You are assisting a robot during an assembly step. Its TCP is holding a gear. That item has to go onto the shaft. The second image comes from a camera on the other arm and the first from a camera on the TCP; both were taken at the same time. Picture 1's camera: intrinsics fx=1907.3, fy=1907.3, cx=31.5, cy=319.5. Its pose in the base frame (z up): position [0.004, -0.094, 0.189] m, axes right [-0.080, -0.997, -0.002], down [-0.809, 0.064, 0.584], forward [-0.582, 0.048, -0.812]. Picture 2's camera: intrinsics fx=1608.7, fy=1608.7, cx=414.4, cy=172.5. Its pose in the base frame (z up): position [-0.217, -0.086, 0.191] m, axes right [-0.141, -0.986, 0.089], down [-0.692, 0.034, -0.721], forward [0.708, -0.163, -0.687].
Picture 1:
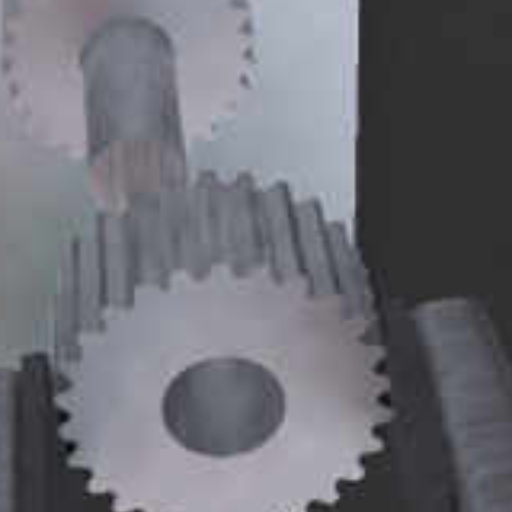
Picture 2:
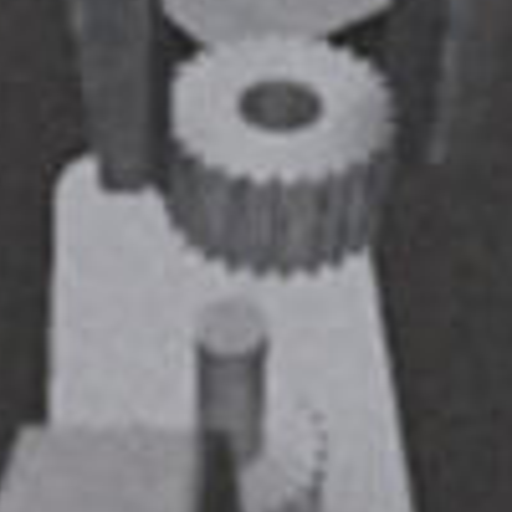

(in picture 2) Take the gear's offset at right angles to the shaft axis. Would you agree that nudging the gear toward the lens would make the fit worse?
No
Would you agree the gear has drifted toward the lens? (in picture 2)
No
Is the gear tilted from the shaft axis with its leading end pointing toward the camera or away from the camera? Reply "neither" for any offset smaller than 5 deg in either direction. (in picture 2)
neither
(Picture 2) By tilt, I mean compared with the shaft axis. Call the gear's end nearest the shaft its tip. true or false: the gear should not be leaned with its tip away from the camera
false
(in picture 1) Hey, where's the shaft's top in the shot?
(138, 180)
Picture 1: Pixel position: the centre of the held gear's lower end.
(210, 307)
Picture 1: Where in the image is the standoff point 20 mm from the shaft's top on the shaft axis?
(148, 307)
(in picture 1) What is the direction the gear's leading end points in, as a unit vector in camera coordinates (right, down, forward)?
[0.01, -0.55, 0.83]
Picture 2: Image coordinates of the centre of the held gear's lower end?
(277, 199)
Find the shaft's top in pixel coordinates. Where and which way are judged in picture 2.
(231, 325)
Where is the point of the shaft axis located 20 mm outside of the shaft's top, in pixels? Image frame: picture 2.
(233, 210)
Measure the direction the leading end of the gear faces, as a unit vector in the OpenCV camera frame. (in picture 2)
[-0.08, 0.75, 0.66]
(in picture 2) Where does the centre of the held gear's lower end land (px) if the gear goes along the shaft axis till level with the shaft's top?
(272, 321)
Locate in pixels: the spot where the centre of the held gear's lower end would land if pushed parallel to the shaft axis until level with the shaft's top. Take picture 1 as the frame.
(193, 172)
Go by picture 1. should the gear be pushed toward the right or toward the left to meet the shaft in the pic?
toward the left
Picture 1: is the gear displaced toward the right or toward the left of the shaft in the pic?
toward the right
